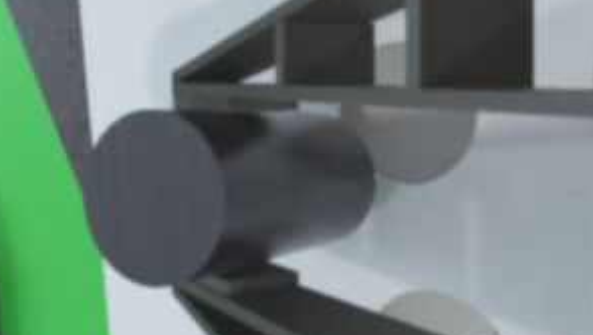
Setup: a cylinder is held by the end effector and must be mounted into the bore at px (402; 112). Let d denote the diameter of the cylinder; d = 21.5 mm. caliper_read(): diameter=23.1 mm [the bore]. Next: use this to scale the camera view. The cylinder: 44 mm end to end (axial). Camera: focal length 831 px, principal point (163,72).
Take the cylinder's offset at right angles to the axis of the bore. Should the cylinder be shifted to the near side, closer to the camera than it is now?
Yes
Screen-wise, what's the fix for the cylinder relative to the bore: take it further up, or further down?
Take it further up on the screen.
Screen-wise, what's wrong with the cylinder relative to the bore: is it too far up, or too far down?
It's too far down on the screen.
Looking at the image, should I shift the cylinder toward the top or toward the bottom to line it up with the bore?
Shift it toward the top of the image.
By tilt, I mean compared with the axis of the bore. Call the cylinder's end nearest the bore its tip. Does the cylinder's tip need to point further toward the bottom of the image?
No
